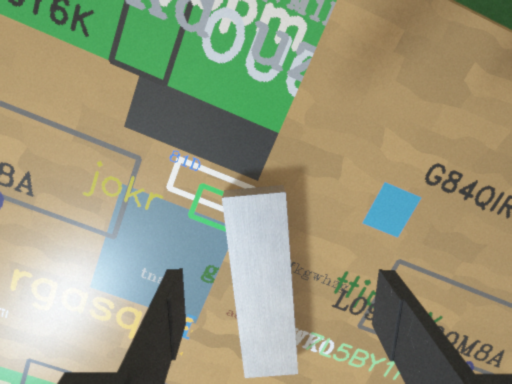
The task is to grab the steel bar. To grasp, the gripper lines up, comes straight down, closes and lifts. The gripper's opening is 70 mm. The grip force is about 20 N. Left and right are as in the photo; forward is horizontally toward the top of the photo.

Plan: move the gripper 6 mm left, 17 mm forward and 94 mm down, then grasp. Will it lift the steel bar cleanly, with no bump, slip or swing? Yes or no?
No

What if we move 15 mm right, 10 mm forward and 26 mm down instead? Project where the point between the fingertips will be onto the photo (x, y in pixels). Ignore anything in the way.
[310, 240]

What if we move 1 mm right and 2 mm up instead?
[282, 299]

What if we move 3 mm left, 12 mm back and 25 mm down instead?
[268, 285]

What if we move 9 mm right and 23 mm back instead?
[302, 347]
